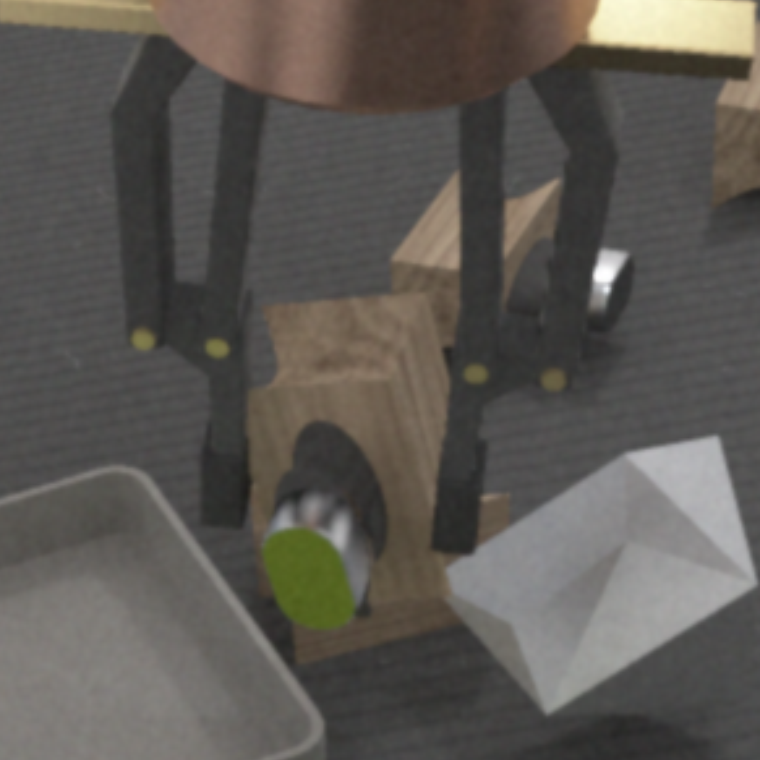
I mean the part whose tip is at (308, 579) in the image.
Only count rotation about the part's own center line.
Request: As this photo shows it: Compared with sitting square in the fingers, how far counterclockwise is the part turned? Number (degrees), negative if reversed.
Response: 17
